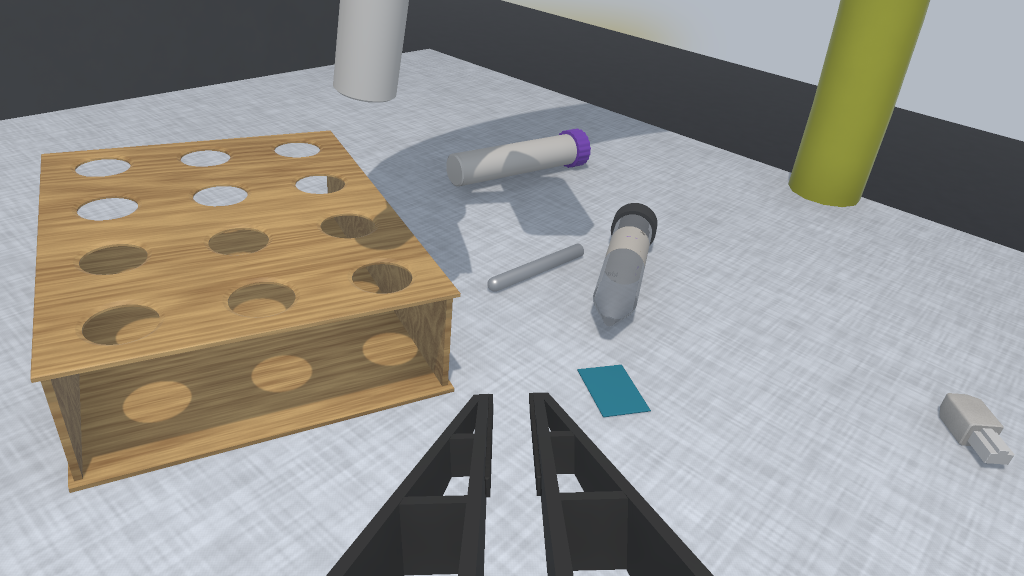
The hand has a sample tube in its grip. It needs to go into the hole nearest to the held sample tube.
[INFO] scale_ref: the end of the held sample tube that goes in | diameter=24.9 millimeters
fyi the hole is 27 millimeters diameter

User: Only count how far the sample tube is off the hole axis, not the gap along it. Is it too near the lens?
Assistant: No

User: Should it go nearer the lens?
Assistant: Yes

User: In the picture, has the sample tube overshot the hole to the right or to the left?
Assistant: It has overshot to the left.

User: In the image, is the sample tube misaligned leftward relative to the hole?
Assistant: Yes

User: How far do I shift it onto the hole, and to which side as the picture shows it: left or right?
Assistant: 6.5 mm to the right

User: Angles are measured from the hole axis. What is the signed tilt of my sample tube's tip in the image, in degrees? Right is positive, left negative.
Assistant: -6.9°
